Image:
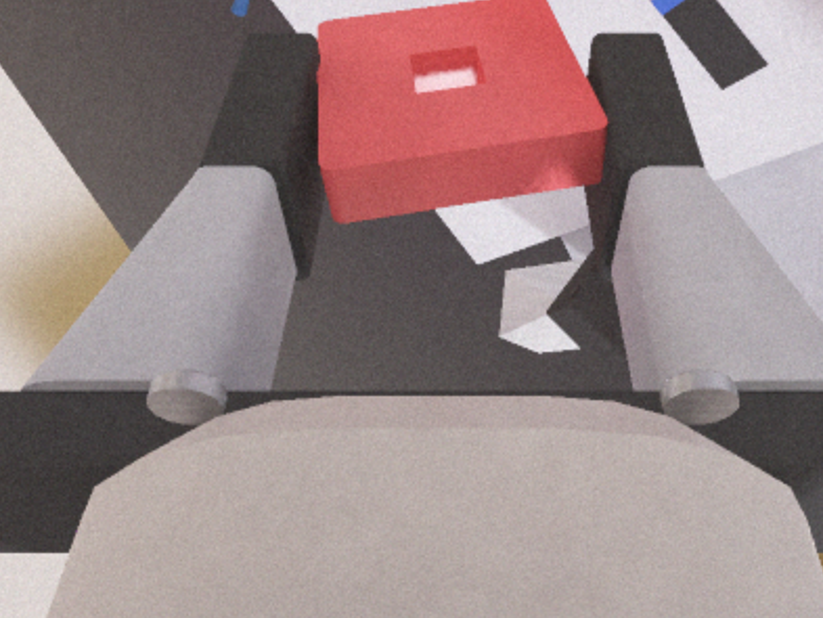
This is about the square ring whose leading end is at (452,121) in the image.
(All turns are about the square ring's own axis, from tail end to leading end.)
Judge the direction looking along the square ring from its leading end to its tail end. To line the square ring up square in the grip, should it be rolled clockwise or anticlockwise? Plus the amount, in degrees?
anticlockwise, 9°
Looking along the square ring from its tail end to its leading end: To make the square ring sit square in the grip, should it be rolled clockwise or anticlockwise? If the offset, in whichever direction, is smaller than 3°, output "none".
clockwise
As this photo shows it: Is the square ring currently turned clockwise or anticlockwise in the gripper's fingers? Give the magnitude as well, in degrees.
anticlockwise, 9°
